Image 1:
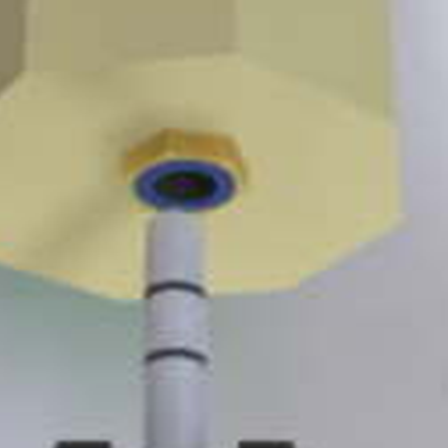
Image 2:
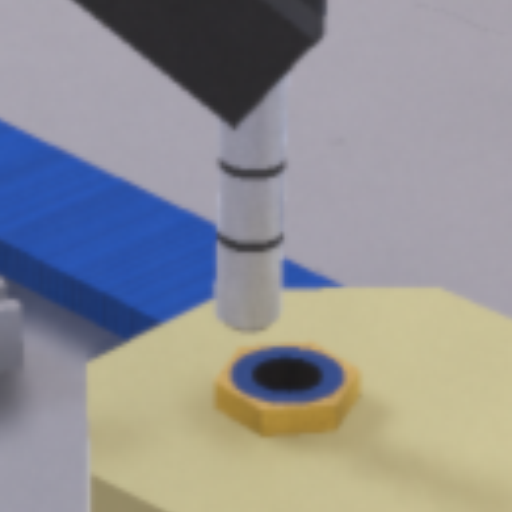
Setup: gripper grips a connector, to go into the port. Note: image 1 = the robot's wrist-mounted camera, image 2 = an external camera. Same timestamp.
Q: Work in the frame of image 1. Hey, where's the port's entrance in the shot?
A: (185, 186)

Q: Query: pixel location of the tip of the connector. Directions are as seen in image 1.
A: (175, 218)

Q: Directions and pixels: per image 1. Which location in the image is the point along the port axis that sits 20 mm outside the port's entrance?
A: (185, 352)

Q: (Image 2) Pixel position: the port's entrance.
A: (287, 375)

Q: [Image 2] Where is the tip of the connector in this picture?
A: (247, 321)

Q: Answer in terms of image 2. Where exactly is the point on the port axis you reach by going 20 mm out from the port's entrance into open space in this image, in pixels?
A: (292, 187)

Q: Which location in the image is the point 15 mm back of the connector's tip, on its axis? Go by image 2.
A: (251, 178)

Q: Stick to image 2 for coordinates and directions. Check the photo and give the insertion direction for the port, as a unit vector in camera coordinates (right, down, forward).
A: [-0.02, 0.77, 0.64]

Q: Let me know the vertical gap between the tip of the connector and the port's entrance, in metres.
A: 0.0062 m

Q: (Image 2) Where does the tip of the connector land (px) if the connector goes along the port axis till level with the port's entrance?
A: (246, 378)

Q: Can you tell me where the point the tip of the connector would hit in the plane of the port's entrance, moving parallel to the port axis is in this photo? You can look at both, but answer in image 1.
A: (175, 167)

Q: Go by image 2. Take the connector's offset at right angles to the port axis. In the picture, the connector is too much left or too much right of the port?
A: Too much left

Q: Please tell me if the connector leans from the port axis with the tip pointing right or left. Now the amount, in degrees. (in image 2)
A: left, 1 degree

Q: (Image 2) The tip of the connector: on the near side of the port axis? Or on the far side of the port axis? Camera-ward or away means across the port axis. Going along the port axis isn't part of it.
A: near side

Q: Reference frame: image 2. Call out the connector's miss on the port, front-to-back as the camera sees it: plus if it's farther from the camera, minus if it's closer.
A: -0.7 mm

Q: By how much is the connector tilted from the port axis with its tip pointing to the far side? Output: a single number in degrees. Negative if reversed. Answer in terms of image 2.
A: 0

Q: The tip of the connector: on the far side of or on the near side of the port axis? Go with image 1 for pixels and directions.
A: near side
